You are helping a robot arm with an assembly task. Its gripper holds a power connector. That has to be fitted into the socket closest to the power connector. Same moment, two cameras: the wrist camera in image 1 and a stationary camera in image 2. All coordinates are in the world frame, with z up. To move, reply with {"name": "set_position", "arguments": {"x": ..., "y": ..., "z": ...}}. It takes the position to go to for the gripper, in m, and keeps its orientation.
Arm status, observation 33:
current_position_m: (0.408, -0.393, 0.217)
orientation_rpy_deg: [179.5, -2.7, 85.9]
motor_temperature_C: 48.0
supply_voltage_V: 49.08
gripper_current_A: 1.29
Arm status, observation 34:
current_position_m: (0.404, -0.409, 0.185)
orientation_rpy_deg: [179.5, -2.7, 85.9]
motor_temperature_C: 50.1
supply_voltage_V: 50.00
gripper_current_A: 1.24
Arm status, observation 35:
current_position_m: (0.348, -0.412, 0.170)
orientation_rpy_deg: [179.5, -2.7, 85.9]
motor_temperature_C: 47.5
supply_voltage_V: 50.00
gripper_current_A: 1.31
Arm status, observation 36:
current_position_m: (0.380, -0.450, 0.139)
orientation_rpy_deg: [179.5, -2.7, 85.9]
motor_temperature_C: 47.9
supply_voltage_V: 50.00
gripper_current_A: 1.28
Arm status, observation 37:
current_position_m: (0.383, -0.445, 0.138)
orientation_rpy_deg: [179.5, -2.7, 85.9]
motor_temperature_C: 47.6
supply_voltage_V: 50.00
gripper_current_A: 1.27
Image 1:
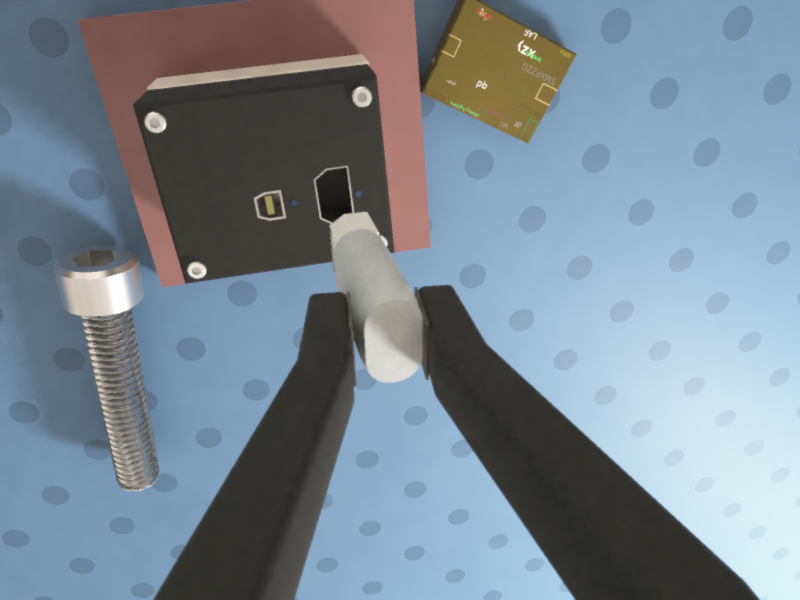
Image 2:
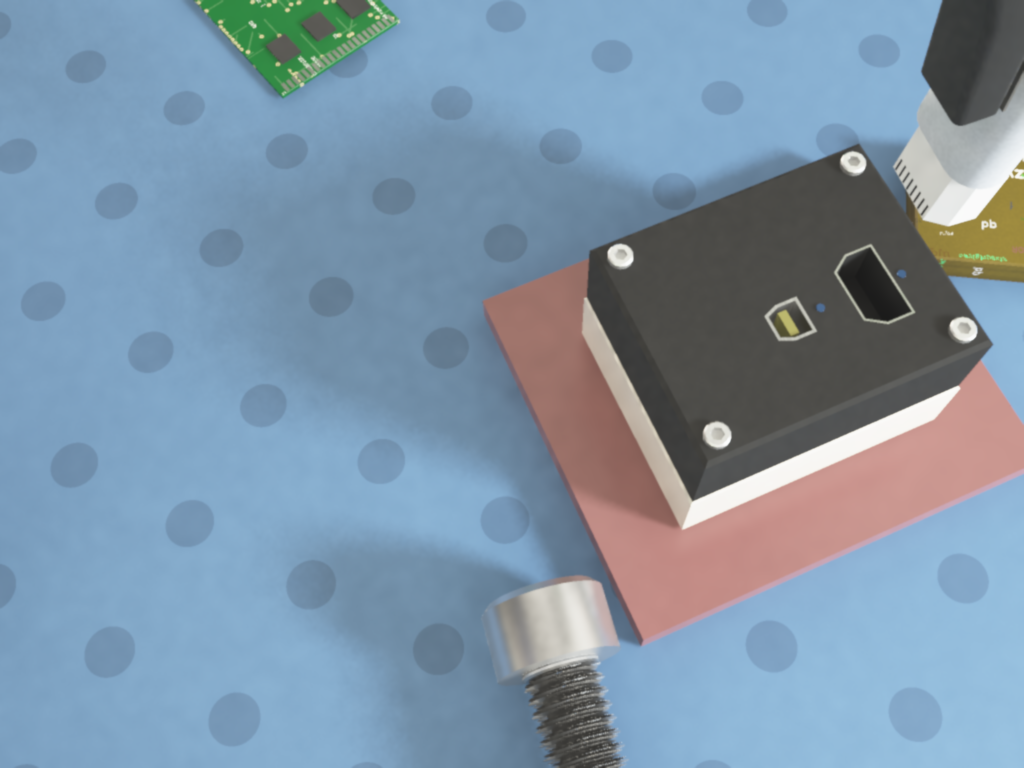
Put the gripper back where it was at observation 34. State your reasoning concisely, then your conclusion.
Now at (0.383, -0.445, 0.138)
Move by (0.021, 0.036, 0.047)
x: 0.383 + 0.021 = 0.404
y: -0.445 + 0.036 = -0.409
z: 0.138 + 0.047 = 0.185
Answer: {"name": "set_position", "arguments": {"x": 0.404, "y": -0.409, "z": 0.185}}

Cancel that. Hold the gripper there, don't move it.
{"name": "set_position", "arguments": {"x": 0.383, "y": -0.445, "z": 0.138}}

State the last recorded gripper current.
1.27 A
